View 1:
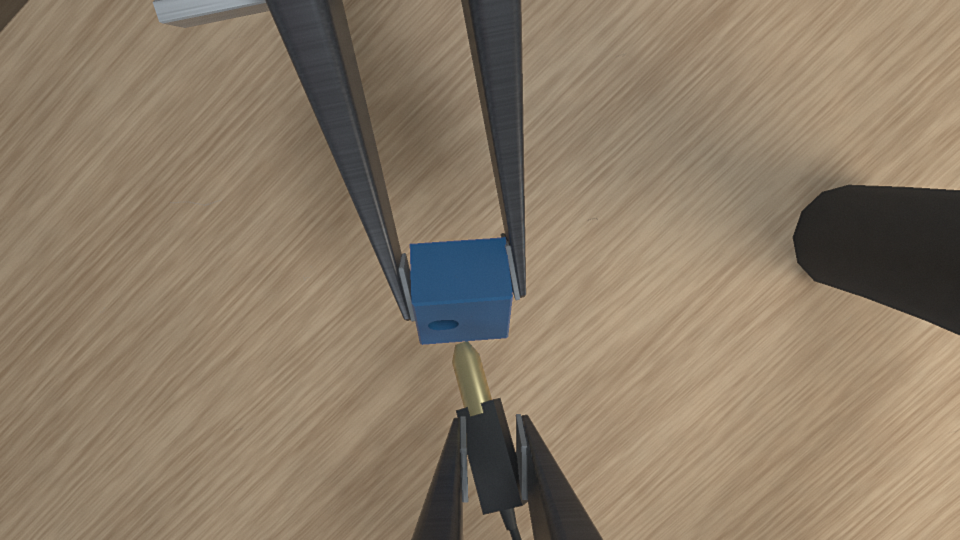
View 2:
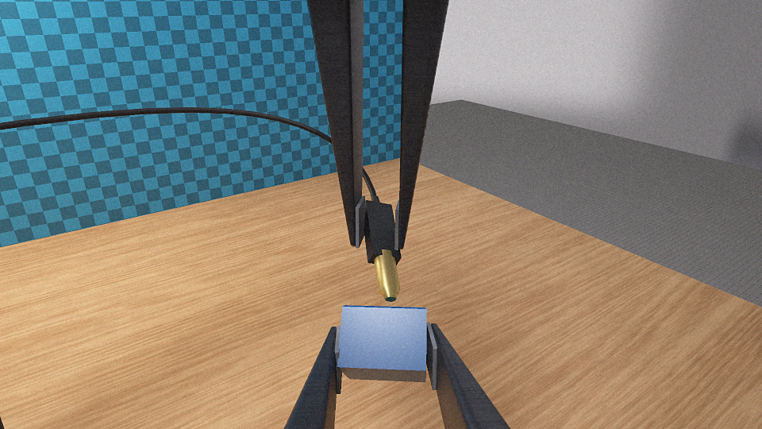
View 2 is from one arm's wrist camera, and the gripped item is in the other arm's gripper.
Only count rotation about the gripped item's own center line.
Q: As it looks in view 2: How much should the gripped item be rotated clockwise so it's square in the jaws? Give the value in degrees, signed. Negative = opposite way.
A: -23.8

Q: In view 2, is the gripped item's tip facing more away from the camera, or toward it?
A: toward

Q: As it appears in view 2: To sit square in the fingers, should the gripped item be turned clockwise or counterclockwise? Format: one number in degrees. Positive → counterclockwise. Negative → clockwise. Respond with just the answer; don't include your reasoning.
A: +23.8

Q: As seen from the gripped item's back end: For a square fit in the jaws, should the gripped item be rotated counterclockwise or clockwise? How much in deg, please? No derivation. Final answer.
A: clockwise, 23.8°

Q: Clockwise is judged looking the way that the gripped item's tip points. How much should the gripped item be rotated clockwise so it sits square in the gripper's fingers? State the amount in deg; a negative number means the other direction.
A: +23.8
